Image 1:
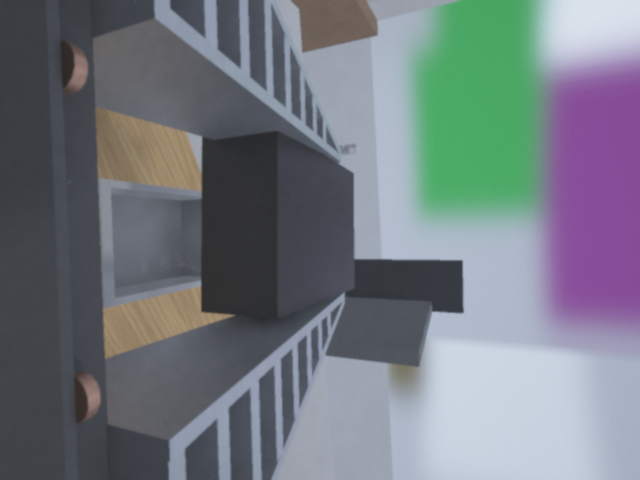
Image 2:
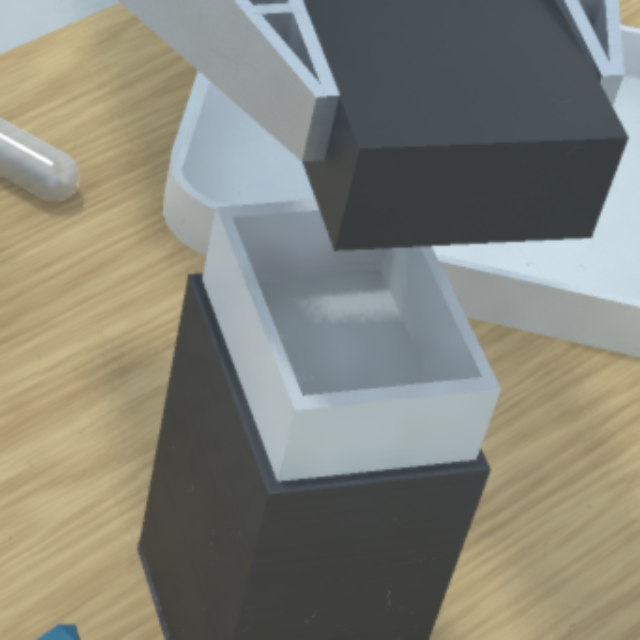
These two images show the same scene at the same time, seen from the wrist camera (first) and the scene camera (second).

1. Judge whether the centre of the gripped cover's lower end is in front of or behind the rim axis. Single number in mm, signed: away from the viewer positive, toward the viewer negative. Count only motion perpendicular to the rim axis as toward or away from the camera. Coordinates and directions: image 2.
2
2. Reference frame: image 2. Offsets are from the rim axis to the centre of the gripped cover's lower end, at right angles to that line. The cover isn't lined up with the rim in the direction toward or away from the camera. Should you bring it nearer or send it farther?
Nearer
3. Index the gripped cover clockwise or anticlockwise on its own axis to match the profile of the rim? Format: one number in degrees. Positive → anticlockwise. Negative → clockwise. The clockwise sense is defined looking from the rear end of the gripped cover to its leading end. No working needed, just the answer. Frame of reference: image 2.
3.0
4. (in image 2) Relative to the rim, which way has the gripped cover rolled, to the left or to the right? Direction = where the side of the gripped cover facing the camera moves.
left
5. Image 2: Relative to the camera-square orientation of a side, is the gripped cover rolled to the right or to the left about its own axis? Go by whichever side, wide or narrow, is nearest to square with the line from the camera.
right
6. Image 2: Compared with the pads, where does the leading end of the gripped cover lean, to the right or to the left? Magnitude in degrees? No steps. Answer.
0.0°
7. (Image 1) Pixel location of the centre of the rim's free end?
(172, 239)
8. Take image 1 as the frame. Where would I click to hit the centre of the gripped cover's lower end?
(263, 228)
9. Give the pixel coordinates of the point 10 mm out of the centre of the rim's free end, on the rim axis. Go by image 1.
(192, 239)
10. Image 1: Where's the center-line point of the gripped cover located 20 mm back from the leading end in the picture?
(317, 227)
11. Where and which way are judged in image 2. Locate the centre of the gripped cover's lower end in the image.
(414, 129)
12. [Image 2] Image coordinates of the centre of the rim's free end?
(353, 294)
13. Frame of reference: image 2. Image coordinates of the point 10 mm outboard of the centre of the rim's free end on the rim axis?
(363, 257)
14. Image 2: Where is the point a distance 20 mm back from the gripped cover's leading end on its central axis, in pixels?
(438, 40)
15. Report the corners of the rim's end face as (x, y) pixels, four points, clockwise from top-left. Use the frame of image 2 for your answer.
(216, 207), (405, 191), (501, 388), (295, 410)
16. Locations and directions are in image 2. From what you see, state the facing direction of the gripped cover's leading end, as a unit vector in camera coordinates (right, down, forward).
[-0.08, 0.69, 0.72]
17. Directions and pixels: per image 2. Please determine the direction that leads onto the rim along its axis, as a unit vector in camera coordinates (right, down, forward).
[-0.08, 0.69, 0.72]
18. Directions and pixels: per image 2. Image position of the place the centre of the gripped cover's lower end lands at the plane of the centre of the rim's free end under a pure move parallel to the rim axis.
(370, 292)
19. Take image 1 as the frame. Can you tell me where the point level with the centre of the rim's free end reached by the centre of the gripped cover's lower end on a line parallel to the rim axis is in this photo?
(171, 230)
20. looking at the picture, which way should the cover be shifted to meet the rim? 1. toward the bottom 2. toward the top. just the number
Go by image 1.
1
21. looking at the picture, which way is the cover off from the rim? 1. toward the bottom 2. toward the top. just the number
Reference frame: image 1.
2
